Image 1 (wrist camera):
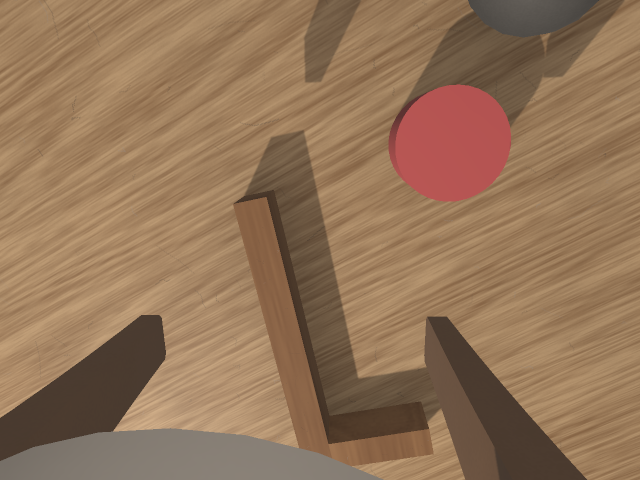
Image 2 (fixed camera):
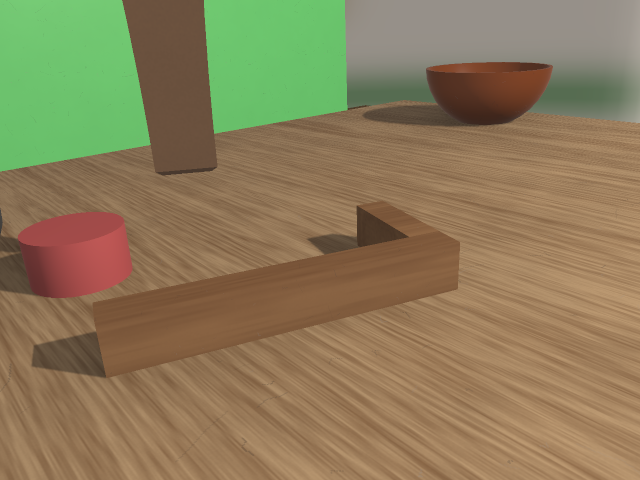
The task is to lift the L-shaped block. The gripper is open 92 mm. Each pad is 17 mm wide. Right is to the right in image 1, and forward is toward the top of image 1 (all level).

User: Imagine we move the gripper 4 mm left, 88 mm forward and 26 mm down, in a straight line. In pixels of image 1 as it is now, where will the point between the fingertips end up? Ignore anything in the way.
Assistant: [286, 77]

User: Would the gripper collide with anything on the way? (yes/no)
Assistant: no

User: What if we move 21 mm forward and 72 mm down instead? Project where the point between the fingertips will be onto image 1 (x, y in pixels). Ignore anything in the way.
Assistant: [307, 230]

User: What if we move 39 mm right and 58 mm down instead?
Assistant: [386, 280]

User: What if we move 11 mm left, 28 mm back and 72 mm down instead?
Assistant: [287, 319]

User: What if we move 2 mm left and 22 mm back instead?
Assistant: [286, 391]

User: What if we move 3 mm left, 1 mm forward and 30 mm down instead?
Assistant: [293, 300]

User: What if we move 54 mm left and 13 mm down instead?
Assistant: [156, 317]

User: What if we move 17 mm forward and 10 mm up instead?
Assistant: [288, 304]

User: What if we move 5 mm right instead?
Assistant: [305, 337]
